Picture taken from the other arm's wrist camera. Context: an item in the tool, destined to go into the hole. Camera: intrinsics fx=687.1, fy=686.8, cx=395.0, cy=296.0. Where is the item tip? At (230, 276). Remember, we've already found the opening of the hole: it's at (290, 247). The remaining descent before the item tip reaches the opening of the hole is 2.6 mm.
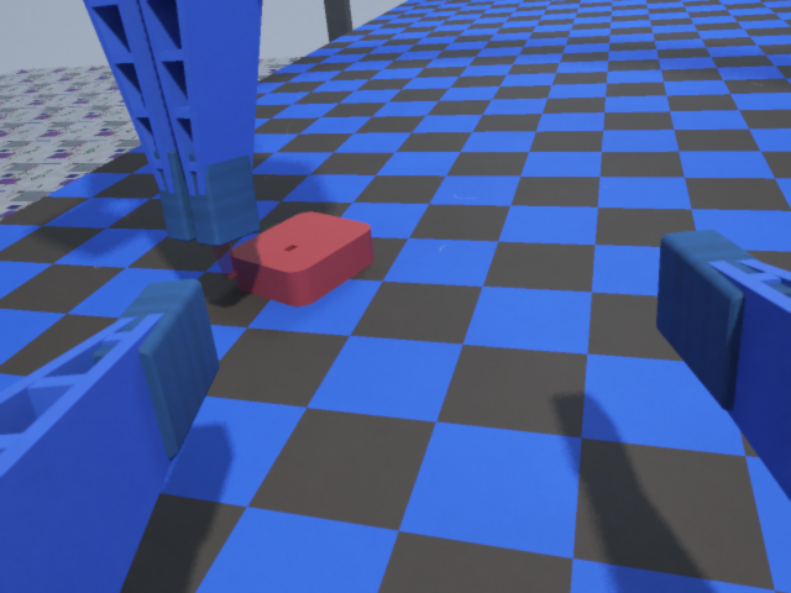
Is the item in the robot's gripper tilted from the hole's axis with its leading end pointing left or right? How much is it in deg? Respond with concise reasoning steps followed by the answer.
Leading end at (230, 276)
10 mm back along its center line: (223, 251)
If it were straight, that would be at (224, 250)
The difference has a component of 1.9 px left
At about 2.98 px/mm, that's 1.9 / 2.98 = 0.6 mm
Its top leans asin(0.6 / 10) = 3° that way, so its leading end points right
So: 3° right
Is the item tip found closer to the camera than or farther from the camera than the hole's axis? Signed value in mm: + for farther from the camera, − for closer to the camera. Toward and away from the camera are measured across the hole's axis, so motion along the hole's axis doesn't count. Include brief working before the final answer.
Leading end at (230, 276), hole at (290, 247)
Gap along the axis ≈ 2.6 mm
Pushed straight in, it lands at (232, 282)
Its miss has a component of 23.3 px closer to the camera
Scale that way ≈ 1.15 px/mm
Offset = 23.3 / 1.15 = 20.3 mm
So: -20.3
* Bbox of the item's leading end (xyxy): [223, 273, 237, 279]
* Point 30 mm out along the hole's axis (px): (276, 173)
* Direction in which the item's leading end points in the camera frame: [0.16, 0.86, 0.49]
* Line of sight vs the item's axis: 65°
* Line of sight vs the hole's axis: 66°
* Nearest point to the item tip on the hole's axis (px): (289, 241)
